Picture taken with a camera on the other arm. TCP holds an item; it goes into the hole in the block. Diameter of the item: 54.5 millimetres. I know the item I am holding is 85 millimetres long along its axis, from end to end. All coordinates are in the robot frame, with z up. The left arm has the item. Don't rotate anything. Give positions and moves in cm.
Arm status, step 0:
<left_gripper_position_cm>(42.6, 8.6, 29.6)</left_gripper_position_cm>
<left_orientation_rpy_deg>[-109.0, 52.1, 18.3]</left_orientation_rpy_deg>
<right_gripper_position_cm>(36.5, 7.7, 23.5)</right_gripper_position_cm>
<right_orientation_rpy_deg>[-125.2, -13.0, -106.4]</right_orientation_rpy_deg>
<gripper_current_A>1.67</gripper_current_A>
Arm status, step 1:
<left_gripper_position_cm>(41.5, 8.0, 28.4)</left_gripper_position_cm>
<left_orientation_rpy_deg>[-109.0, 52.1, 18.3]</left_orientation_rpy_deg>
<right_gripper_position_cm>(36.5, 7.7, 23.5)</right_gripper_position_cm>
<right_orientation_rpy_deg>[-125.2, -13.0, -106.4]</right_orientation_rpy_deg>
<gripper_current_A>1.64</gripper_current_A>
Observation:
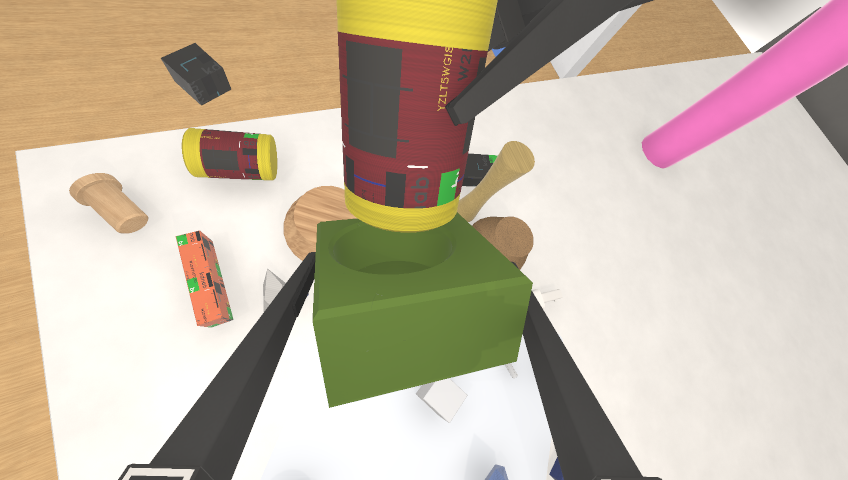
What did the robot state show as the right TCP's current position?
(36.5, 7.7, 23.5)
